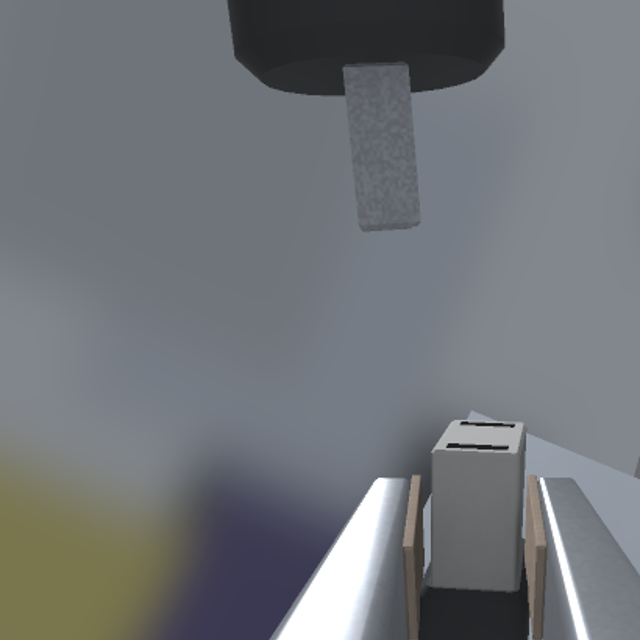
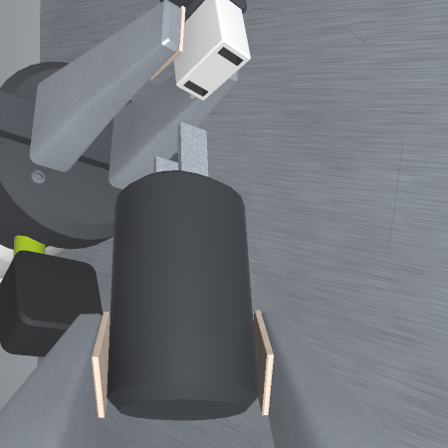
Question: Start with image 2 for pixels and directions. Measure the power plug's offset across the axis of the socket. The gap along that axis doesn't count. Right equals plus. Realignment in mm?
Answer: 10 mm
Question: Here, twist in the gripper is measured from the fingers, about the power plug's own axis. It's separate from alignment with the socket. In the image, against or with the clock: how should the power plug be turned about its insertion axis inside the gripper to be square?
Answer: against the clock
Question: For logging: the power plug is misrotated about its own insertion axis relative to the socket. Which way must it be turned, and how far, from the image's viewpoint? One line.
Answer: clockwise 13 degrees
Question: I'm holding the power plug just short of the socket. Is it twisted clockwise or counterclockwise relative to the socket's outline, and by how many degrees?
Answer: Counterclockwise, 13 degrees.
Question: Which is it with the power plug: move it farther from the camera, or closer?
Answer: Move it farther from the camera, 5 mm.
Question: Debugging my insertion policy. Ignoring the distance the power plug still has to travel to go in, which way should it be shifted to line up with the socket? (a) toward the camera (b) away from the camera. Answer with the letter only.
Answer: b
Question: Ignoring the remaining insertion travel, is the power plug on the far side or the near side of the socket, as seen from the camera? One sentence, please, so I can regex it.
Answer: It is on the near side.
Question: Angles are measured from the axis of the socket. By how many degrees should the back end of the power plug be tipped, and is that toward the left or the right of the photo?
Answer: 5°, toward the right.
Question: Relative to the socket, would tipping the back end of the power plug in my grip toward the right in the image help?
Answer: Yes
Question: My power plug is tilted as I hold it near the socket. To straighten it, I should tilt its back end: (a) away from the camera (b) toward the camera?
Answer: a
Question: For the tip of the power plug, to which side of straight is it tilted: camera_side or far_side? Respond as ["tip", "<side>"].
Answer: ["tip", "far_side"]
